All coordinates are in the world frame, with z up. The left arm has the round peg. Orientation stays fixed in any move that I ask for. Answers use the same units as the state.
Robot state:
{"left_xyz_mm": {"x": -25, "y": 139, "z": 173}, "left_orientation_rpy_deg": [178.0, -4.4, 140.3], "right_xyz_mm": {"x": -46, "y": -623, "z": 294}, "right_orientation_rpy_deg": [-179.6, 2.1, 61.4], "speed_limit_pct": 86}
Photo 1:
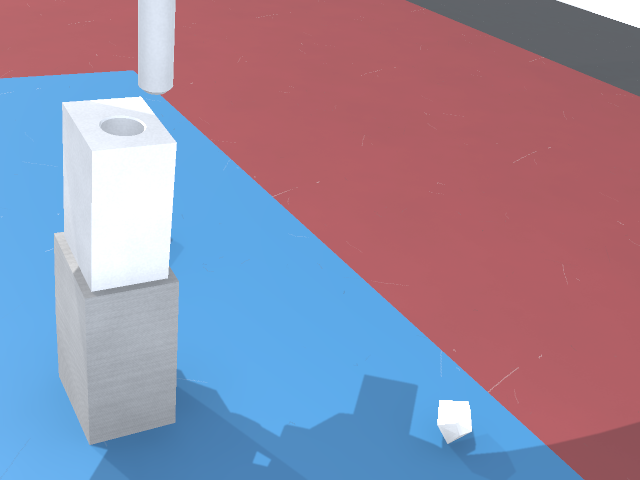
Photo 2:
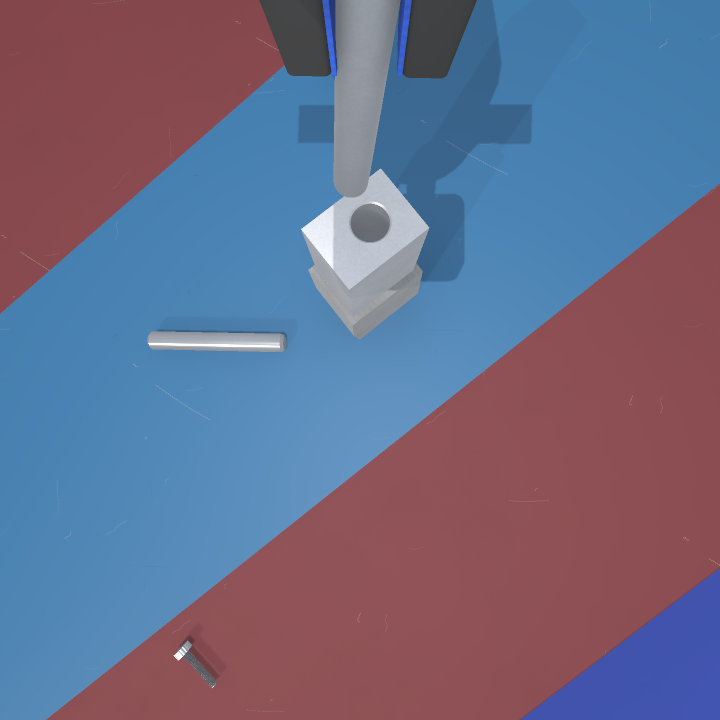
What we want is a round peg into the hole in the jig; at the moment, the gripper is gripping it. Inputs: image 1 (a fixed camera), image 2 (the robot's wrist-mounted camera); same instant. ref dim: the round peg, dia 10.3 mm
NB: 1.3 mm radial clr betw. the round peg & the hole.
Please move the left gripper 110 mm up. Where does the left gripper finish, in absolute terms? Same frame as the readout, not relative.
{"x": -25, "y": 139, "z": 283}
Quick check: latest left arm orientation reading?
[178.0, -4.4, 140.3]
